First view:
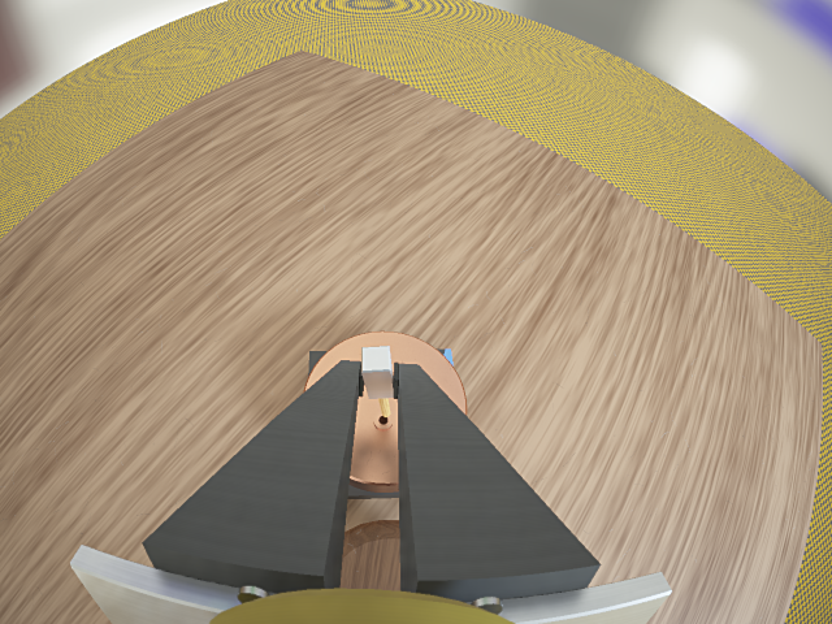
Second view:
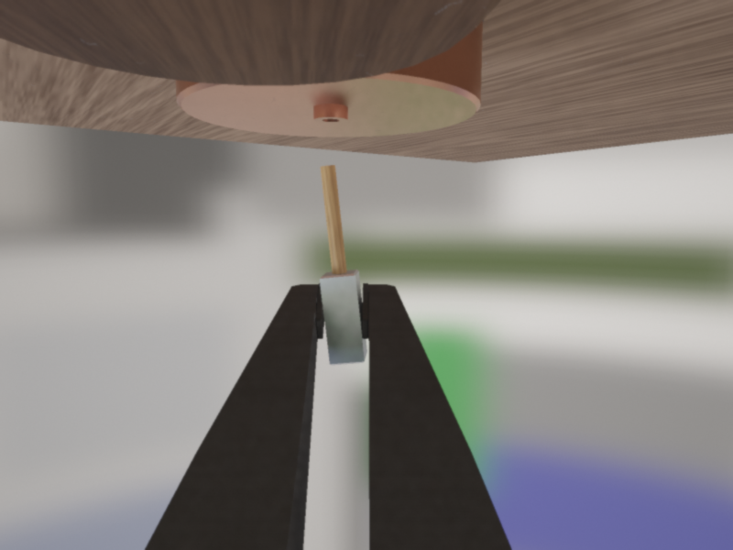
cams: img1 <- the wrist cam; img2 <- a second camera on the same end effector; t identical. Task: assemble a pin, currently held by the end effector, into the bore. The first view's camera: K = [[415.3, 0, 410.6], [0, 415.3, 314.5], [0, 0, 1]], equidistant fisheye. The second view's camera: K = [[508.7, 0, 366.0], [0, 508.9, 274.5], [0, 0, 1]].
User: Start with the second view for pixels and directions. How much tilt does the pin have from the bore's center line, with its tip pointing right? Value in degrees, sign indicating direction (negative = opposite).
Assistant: -6.0

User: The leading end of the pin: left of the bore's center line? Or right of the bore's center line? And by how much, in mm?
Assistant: left, 1.0 mm

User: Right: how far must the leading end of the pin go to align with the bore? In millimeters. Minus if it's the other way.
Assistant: 1.0

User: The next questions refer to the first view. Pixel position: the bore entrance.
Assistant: (383, 420)

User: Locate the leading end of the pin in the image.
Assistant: (386, 412)

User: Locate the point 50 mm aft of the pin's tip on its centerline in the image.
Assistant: (376, 364)

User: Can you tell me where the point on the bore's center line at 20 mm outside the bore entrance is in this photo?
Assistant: (384, 406)

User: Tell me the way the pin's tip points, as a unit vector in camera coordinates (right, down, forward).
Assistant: [0.01, 0.55, 0.83]

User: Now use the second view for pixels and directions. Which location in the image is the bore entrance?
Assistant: (330, 120)

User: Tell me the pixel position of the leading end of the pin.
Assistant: (327, 166)

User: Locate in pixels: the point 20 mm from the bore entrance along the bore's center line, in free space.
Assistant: (331, 194)

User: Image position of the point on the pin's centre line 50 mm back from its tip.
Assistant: (347, 342)

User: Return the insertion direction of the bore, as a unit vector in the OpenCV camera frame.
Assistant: [0.00, -0.99, -0.11]

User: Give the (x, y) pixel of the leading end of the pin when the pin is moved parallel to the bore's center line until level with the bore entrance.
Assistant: (327, 120)

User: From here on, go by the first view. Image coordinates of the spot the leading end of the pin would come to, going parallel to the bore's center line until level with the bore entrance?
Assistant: (385, 420)
